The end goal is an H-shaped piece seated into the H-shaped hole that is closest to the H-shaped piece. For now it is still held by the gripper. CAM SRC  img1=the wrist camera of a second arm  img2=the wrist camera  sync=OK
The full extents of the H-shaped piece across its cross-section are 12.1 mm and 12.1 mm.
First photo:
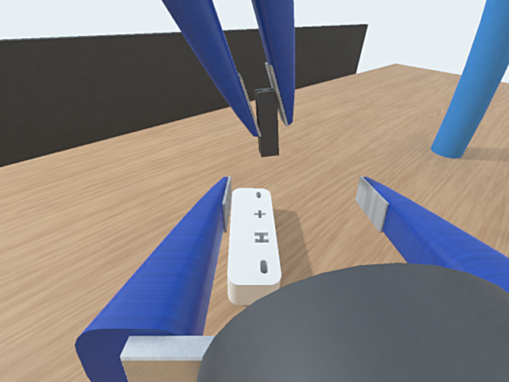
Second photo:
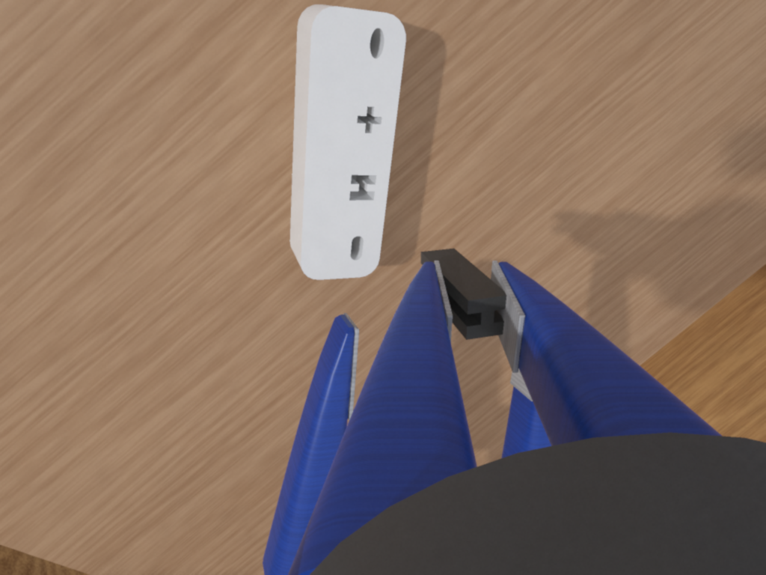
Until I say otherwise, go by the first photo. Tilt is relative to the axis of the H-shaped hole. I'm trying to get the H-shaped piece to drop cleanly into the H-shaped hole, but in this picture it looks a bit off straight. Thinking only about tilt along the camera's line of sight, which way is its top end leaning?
Away from the camera
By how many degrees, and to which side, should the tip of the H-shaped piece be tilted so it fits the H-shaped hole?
7° to the left
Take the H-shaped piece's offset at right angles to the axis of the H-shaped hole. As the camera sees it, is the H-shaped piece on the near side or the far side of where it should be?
the near side
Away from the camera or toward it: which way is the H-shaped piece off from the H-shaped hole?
toward
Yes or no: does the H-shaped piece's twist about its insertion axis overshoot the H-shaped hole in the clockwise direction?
No
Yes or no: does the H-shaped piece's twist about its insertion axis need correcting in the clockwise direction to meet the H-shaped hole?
Yes
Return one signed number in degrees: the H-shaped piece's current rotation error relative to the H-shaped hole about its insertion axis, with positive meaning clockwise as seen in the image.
-6
